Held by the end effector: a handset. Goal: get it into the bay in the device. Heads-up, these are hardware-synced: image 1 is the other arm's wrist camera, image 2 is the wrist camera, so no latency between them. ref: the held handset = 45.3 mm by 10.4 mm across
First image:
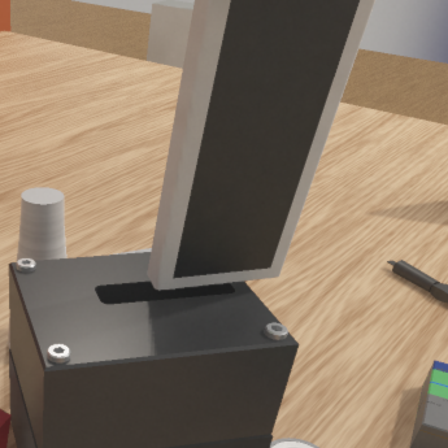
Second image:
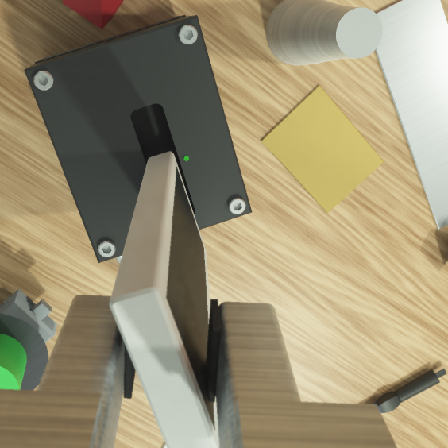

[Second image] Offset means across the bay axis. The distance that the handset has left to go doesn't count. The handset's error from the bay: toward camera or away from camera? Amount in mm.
Away from camera, 16.9 mm.

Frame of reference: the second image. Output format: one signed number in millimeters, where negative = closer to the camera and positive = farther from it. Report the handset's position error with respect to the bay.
16.9

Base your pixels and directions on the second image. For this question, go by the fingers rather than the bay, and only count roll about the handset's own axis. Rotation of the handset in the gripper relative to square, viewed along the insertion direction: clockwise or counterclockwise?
Counterclockwise

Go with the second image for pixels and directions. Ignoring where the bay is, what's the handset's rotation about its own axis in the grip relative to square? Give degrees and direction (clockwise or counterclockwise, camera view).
20.6° counterclockwise

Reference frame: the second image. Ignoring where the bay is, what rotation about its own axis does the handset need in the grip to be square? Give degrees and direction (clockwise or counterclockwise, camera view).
20.6° clockwise

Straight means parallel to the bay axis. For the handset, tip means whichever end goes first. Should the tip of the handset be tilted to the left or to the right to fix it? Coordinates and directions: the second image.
The tip should be tilted to the left.

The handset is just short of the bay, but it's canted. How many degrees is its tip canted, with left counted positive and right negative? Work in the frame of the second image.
-7.5°

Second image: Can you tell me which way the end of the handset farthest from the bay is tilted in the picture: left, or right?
Left
